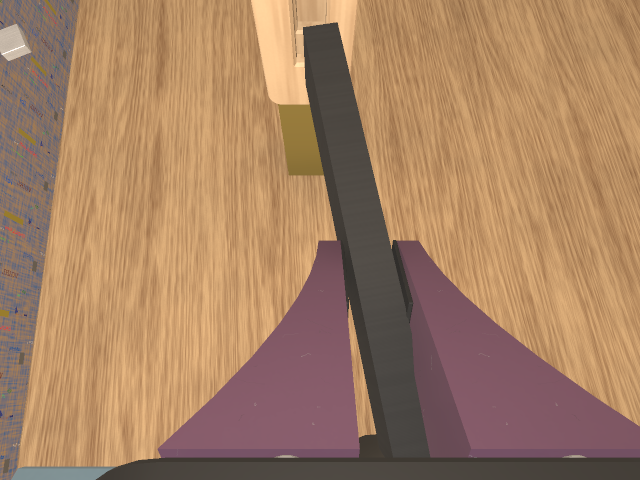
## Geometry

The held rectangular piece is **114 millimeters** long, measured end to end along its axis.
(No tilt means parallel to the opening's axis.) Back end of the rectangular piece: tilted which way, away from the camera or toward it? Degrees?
Away from the camera, 3°
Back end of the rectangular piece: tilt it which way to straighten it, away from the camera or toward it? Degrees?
Toward the camera, 3°
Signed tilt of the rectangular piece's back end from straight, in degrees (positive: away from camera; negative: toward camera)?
+3°
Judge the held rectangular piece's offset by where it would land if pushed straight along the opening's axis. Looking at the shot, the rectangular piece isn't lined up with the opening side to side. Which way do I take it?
Left
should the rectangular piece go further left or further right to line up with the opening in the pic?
further left
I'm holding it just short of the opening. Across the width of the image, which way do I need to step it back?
To the left.
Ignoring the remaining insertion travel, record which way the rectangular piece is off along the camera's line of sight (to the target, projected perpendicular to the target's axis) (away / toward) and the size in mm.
Toward, 3 mm
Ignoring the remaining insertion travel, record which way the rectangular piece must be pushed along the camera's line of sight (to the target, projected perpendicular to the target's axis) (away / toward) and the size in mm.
Away, 3 mm
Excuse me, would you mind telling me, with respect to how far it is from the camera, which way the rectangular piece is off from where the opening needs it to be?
Too near the camera
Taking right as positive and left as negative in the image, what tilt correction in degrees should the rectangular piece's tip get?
10°
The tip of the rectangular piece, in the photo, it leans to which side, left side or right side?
left
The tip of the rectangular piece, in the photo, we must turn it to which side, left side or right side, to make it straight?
right
